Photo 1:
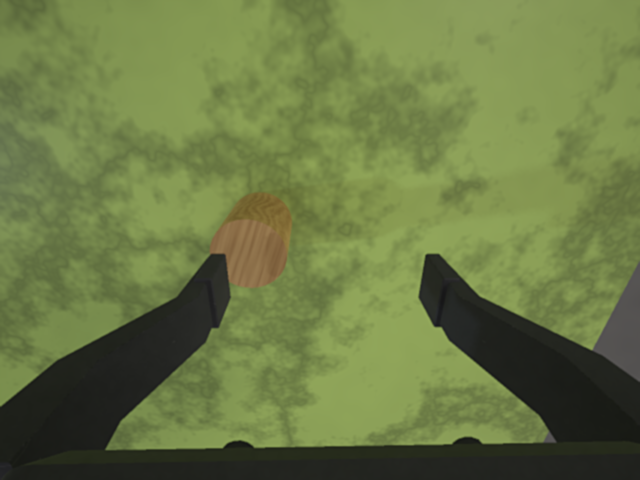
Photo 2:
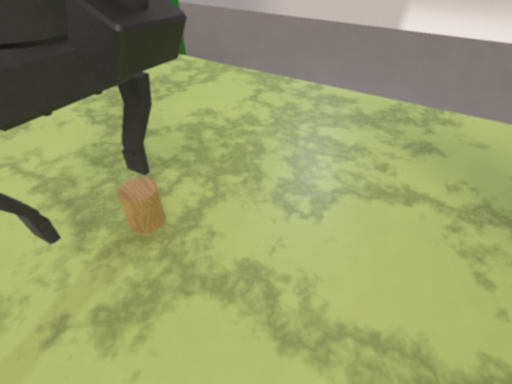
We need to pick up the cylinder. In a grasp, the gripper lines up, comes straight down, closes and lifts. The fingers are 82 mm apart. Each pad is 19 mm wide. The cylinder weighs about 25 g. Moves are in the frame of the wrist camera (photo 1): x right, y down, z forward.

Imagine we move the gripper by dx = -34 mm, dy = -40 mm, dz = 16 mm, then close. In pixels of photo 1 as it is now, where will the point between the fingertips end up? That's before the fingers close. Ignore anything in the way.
[252, 187]

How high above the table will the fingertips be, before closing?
25 mm

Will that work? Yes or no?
No

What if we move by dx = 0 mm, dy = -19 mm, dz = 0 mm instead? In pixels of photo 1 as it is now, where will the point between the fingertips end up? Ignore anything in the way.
[325, 231]

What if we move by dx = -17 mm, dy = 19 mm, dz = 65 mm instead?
[296, 295]
